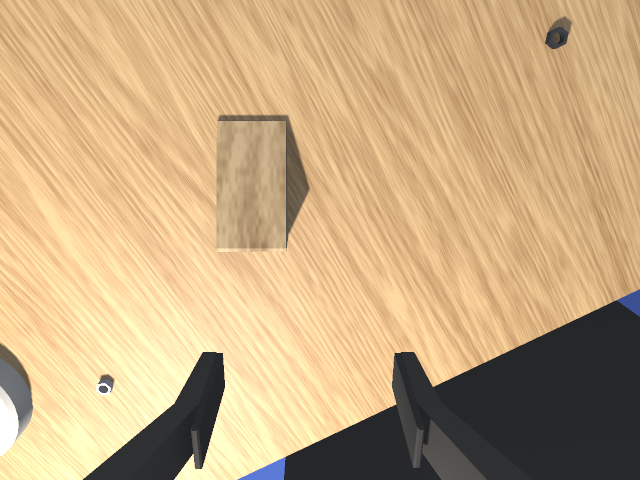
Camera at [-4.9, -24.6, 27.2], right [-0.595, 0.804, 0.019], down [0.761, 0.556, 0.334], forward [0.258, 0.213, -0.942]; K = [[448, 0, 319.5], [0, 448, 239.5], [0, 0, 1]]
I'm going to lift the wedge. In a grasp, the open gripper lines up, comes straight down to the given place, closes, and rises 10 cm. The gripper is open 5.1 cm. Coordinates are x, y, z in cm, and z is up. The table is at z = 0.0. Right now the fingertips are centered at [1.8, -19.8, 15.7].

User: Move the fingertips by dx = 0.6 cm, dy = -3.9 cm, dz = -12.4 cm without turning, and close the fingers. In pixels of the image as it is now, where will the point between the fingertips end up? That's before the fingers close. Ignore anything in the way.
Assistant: [246, 205]

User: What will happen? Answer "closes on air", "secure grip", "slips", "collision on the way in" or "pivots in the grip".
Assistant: closes on air

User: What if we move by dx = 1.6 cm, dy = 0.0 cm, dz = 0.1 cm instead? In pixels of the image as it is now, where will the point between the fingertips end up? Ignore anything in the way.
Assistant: [277, 408]

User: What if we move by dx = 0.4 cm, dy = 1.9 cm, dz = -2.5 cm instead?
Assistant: [343, 361]

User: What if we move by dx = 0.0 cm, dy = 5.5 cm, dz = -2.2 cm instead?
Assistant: [426, 405]

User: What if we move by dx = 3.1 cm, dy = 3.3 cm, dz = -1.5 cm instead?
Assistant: [332, 448]
